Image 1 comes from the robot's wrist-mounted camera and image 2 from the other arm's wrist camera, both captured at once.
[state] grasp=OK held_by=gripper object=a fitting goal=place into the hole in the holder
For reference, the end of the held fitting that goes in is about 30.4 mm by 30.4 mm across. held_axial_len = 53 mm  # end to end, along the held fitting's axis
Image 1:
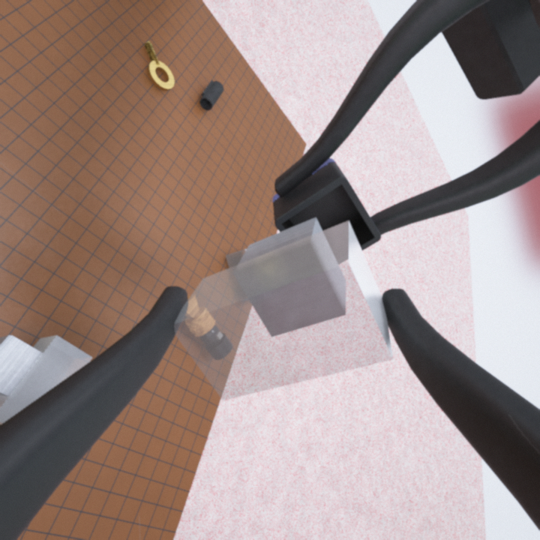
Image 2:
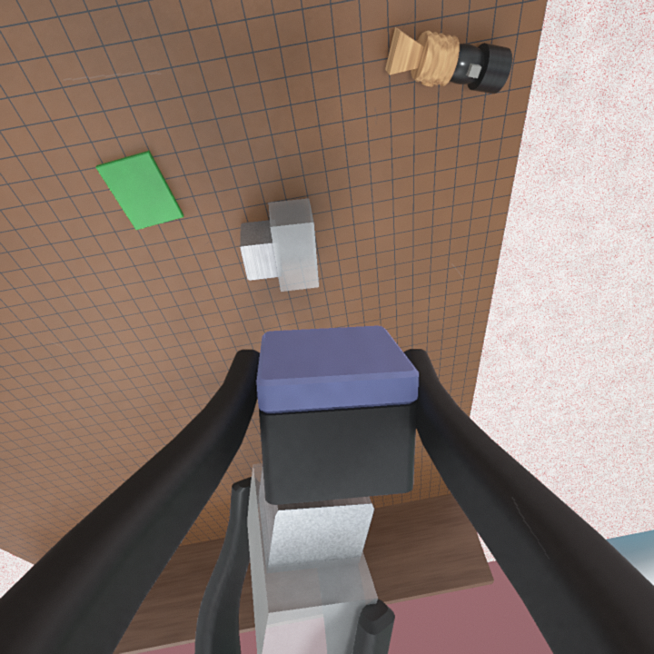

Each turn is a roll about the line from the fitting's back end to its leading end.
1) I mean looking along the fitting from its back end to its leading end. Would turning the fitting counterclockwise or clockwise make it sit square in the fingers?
Clockwise

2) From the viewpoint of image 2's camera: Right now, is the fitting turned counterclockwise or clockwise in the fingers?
Clockwise

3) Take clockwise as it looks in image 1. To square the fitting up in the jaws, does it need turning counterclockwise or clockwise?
Clockwise
